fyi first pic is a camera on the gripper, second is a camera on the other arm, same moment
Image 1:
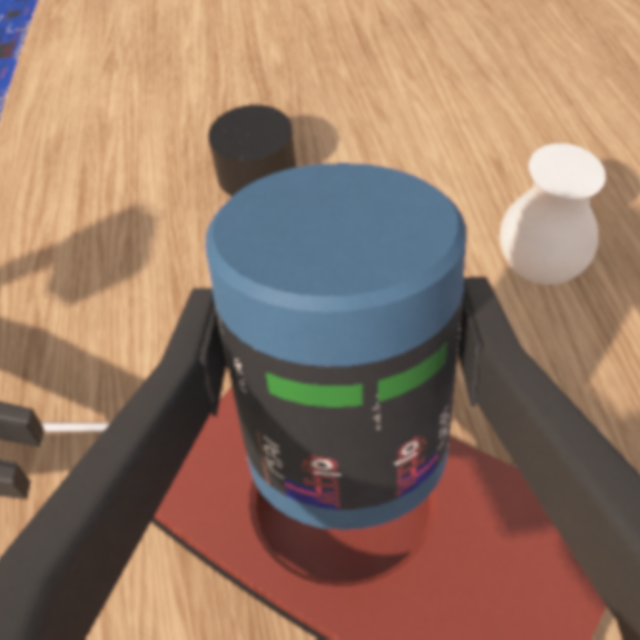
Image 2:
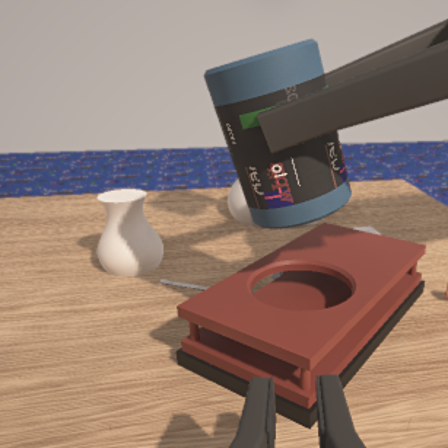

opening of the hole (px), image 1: [342, 498]
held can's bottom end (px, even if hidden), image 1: [347, 451]
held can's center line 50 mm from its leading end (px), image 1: [340, 323]
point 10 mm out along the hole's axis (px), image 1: [341, 489]
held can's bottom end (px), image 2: [302, 208]
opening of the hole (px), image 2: [301, 282]
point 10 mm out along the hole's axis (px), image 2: [301, 267]
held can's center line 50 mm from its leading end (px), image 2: [276, 116]
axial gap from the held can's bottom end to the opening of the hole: 44.6 mm
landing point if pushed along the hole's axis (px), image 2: [301, 280]
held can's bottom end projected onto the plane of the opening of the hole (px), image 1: [351, 497]
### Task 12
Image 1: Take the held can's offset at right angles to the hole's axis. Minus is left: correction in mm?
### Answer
-3.1 mm
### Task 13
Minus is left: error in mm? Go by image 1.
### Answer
3.1 mm
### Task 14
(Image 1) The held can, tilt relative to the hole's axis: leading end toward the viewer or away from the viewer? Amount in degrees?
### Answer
toward, 16°
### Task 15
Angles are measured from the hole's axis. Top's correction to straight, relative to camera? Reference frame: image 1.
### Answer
16° toward the camera.
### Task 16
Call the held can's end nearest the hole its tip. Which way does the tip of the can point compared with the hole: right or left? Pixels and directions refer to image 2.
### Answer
Right
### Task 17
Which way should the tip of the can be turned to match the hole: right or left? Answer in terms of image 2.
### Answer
Left
